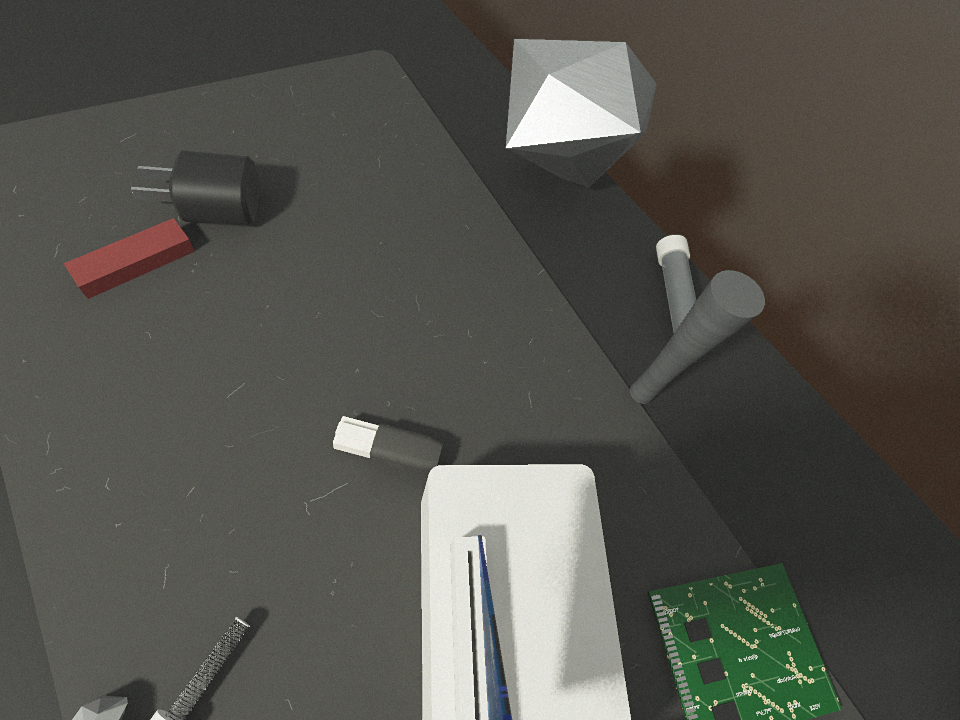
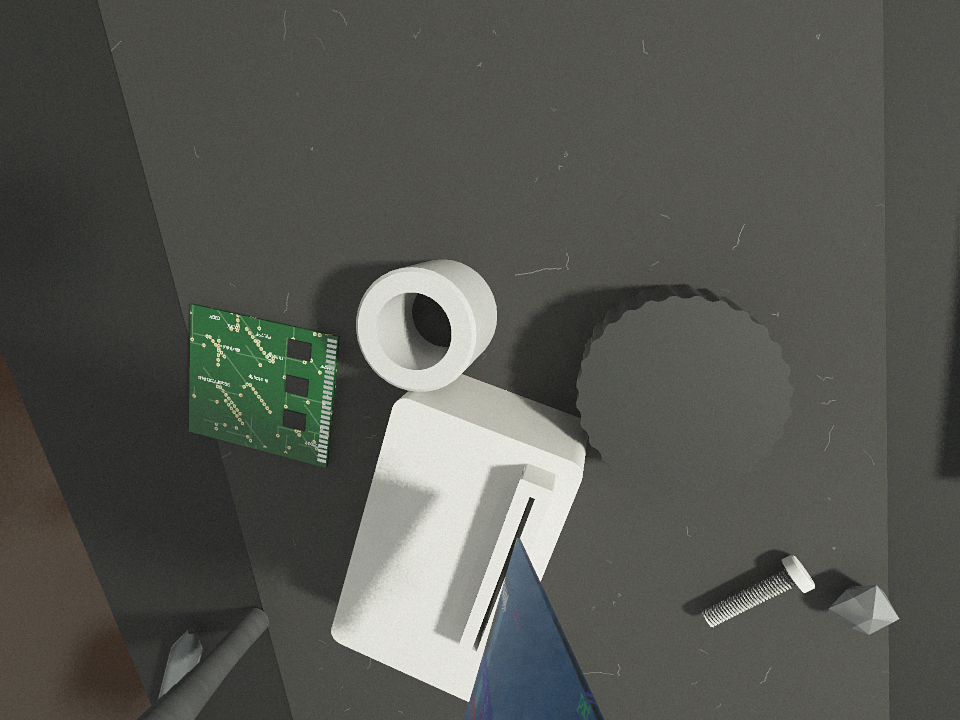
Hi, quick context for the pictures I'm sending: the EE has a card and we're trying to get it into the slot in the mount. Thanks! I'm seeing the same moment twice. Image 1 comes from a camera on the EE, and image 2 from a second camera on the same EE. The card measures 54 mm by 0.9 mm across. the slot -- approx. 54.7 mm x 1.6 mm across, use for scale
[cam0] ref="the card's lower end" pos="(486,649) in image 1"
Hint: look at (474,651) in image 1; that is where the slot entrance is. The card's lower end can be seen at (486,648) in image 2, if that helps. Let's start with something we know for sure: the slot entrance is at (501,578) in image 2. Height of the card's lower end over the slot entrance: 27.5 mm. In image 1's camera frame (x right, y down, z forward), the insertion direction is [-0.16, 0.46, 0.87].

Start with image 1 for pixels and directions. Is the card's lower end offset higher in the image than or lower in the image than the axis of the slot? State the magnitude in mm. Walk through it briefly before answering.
Tip at (486,649), slot at (474,651)
Gap along the axis ≈ 27.5 mm
Pushed straight in, it lands at (469,652)
Its miss has a component of 1.3 px toward the bottom of the picture
Scale that way ≈ 3.98 px/mm
Offset = 1.3 / 3.98 = 0.3 mm
Final answer: Lower, 0.3 mm
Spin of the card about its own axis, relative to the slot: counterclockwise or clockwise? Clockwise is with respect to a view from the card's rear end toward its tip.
Counterclockwise
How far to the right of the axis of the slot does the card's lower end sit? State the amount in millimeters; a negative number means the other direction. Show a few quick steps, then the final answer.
Tip at (486,649), slot at (474,651)
Gap along the axis ≈ 27.5 mm
Pushed straight in, it lands at (469,652)
Its miss has a component of 5.2 px left
Scale that way ≈ 3.52 px/mm
Offset = 5.2 / 3.52 = 1.5 mm
Final answer: -1.5
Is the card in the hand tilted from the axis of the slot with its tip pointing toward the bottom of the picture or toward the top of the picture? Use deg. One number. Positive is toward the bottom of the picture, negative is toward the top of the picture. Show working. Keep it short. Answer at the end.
Tip at (486,649)
20 mm back along its center line: (490,690)
If it were straight, that would be at (502,647)
The difference has a component of 43.1 px toward the bottom of the picture
At about 5.49 px/mm, that's 43.1 / 5.49 = 7.9 mm
Its rear end leans asin(7.9 / 20) = 23° that way, so its tip points toward the top of the picture
Final answer: -23
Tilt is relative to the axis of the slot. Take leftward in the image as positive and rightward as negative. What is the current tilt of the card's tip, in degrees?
-6°
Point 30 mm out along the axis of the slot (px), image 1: (494,648)
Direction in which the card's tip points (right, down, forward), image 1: [-0.03, 0.08, 1.00]
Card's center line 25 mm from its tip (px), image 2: (492,701)
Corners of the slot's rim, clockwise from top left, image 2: (528,499), (534,501), (477,649), (472,647)
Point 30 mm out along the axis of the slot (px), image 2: (477,654)
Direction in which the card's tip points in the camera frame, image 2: [-0.03, 0.08, 1.00]
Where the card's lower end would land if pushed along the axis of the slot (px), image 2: (507,579)
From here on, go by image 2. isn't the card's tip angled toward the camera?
no
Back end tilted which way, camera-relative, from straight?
Toward the camera.
